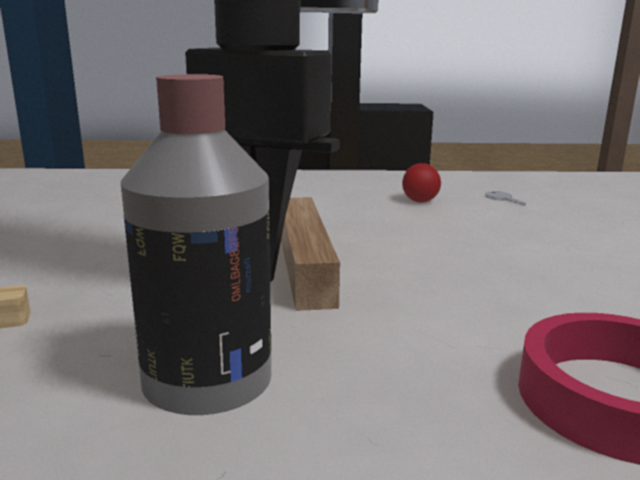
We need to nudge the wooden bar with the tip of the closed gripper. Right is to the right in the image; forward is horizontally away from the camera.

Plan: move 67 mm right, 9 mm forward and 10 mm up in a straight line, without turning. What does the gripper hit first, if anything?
The wooden bar
